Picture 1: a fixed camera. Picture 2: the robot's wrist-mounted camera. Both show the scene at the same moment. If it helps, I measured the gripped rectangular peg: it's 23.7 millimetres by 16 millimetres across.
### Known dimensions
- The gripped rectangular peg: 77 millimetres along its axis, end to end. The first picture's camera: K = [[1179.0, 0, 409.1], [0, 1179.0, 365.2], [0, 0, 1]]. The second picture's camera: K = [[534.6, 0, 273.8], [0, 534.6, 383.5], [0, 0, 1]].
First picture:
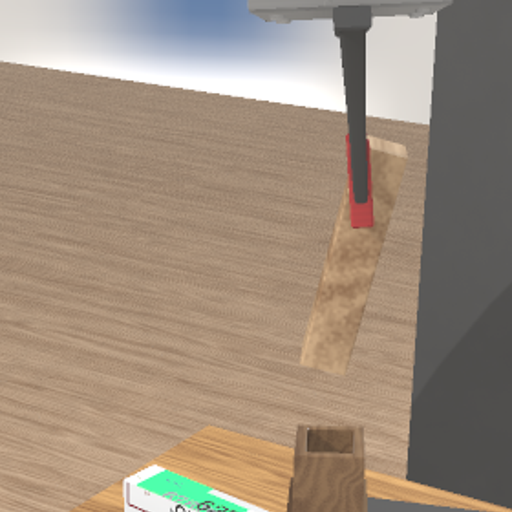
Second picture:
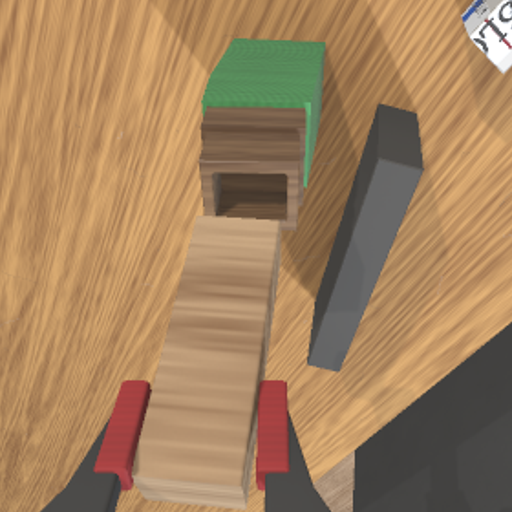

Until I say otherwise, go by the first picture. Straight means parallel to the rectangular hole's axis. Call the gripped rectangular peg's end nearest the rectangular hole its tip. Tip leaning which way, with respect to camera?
Away from the camera.
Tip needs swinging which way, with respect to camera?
Toward the camera.
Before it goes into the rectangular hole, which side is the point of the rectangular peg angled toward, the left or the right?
It's angled toward the left.
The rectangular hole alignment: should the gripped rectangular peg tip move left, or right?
right
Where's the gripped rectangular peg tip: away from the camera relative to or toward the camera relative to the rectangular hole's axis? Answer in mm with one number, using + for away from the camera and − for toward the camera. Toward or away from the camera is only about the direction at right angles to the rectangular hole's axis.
-1
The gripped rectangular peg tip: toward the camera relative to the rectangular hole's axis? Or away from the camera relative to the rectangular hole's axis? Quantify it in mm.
toward, 1 mm
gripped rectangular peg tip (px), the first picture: (323, 358)
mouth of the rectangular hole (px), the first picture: (330, 440)
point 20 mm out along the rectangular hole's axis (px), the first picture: (332, 386)
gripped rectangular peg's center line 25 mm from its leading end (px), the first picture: (342, 291)
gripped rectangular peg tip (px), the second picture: (240, 239)
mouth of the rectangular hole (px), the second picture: (250, 197)
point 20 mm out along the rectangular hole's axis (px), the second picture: (246, 230)
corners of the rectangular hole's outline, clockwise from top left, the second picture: (211, 173), (287, 174), (286, 221), (215, 219)
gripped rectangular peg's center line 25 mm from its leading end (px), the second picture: (227, 307)
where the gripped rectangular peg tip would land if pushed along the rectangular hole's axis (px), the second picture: (247, 188)
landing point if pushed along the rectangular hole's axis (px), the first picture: (320, 440)
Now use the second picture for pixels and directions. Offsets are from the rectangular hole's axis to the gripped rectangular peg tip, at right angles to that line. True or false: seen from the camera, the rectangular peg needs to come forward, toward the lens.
False
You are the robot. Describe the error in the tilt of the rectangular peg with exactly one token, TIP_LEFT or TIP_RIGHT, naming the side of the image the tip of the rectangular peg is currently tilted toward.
TIP_RIGHT
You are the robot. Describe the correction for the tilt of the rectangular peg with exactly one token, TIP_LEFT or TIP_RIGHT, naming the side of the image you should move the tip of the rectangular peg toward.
TIP_LEFT
